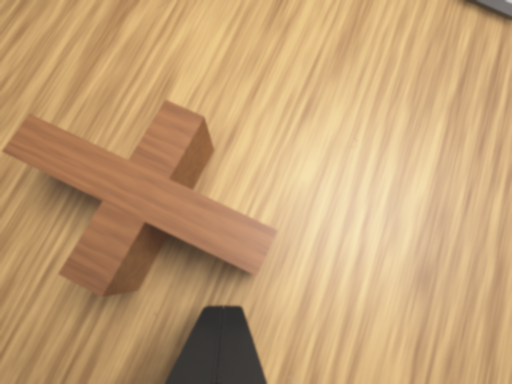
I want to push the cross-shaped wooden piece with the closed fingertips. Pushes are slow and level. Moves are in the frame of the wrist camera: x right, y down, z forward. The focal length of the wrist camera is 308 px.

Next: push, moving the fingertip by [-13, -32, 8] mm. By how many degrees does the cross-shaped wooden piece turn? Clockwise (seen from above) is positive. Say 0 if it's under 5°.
-14

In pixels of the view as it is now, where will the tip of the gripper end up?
[192, 221]

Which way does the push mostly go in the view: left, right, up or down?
up

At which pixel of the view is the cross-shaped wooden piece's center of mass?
[150, 200]

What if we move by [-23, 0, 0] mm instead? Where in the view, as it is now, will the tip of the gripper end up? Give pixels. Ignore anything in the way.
[162, 309]

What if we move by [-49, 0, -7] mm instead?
[81, 317]
